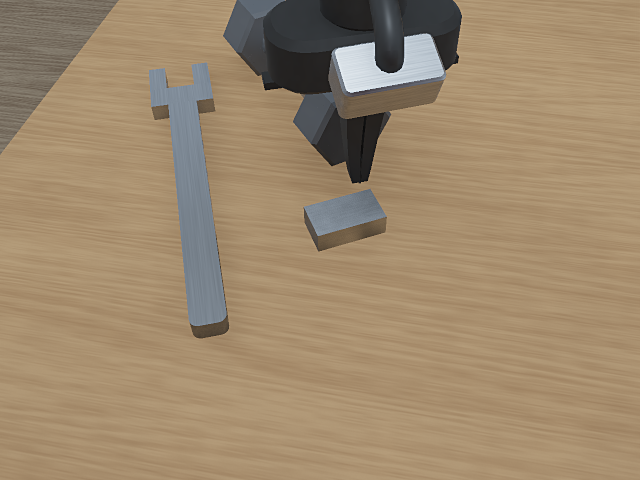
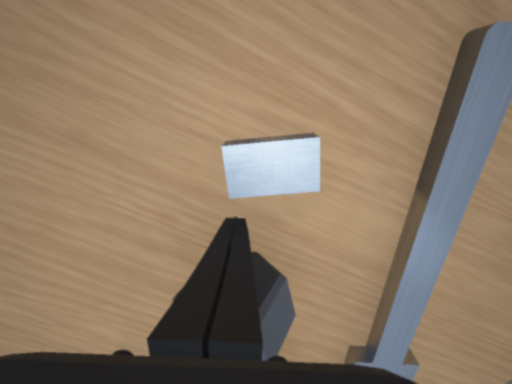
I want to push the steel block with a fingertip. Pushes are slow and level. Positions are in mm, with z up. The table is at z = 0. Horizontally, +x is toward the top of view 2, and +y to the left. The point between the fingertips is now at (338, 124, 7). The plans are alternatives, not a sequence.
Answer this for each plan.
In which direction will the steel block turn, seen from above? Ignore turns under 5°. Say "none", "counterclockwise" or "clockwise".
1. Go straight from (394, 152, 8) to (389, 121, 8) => clockwise
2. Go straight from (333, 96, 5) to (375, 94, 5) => counterclockwise
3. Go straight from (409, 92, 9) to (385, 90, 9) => clockwise
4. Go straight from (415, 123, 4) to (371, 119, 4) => counterclockwise
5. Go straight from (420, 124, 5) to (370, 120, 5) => counterclockwise
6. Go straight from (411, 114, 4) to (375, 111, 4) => counterclockwise
